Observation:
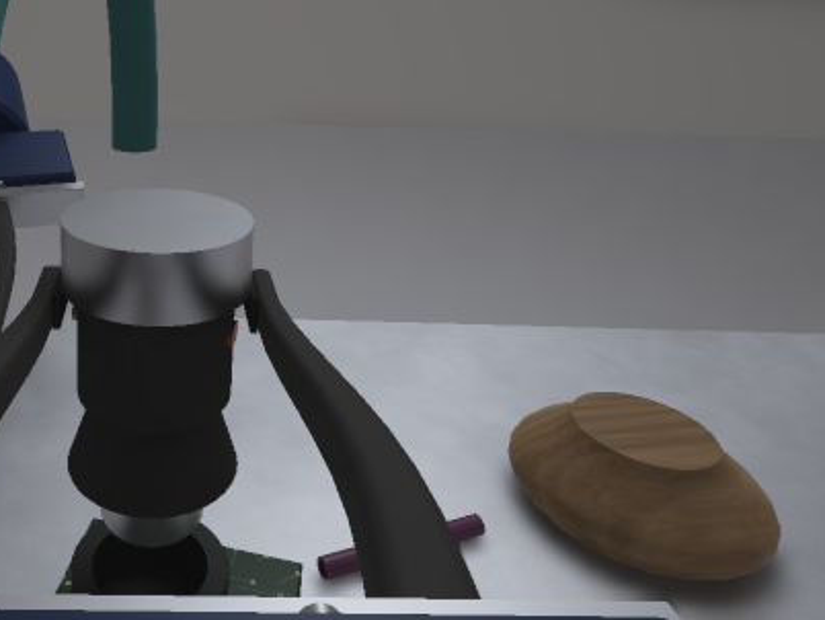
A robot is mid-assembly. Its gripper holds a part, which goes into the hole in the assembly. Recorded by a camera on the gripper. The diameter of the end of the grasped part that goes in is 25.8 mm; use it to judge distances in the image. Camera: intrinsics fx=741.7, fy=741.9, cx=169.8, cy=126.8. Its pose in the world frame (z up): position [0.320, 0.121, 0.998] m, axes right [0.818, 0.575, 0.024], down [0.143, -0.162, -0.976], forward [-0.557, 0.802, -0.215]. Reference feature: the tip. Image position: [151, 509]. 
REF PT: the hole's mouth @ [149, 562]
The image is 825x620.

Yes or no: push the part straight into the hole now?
Yes. It's lined up and straight, so slide it straight in.

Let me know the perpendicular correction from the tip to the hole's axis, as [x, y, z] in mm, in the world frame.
[0.5, -1.1, 0.0]

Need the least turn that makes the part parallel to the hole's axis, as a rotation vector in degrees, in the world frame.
[0, 0, 0]
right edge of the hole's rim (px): [207, 563]
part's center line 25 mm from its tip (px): [153, 421]
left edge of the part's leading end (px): [103, 509]
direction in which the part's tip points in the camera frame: [-0.02, 0.98, 0.21]
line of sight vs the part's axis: 50°
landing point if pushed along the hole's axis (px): [150, 559]
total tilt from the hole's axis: 0°
